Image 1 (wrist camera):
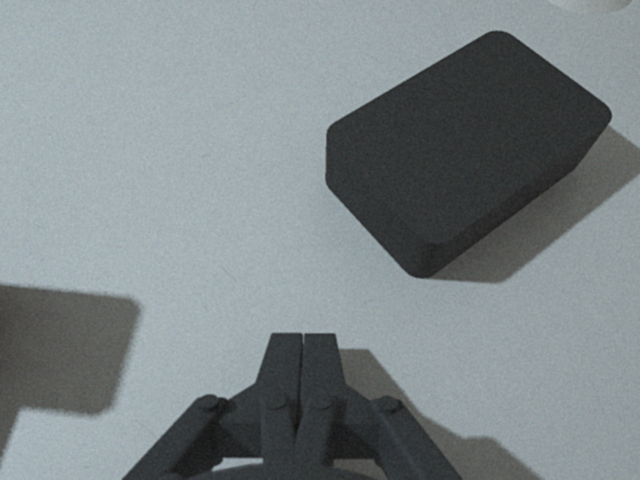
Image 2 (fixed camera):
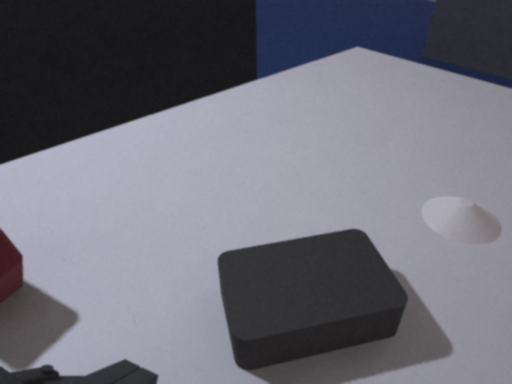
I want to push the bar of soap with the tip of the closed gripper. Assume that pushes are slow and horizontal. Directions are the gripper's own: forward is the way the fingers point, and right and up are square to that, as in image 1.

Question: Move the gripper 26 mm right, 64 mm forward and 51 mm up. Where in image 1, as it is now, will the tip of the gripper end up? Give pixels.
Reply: (380, 130)

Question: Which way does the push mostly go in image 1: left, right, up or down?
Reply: up

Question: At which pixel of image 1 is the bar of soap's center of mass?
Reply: (461, 147)

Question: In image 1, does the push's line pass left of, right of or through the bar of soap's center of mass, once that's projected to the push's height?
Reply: Left of it

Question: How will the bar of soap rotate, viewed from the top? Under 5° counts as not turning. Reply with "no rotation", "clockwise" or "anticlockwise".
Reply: clockwise

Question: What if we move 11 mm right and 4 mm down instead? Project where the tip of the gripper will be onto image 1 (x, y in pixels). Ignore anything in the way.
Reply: (342, 359)
